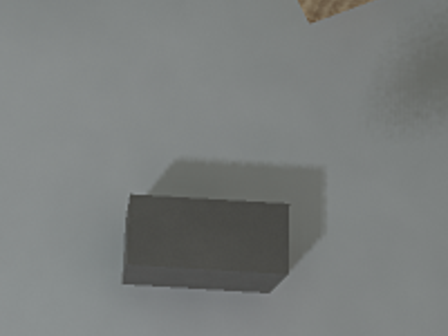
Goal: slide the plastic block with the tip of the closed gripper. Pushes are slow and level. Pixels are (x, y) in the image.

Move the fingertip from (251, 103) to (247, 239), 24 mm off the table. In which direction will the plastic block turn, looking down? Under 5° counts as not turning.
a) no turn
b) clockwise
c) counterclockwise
b
